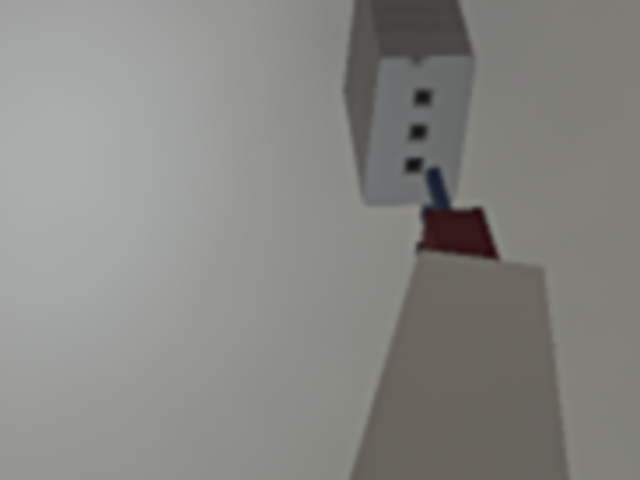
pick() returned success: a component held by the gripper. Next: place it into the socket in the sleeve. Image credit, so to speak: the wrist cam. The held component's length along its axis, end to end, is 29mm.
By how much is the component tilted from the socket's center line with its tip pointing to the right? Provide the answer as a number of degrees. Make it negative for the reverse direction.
-3

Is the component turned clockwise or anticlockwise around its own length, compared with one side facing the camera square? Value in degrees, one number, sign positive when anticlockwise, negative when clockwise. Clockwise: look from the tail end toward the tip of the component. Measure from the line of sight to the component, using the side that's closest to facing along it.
-20

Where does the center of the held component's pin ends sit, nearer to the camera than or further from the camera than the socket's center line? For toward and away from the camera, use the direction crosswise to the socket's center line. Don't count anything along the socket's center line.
nearer

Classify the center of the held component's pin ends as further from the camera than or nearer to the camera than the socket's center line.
nearer

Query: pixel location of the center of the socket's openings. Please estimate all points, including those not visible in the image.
(418, 132)

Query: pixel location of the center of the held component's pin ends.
(427, 210)

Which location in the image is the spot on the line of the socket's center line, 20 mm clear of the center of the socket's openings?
(454, 291)

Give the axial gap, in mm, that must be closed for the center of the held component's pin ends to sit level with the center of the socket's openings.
12.1 mm

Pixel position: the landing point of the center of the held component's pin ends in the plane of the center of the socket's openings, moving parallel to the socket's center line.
(407, 118)
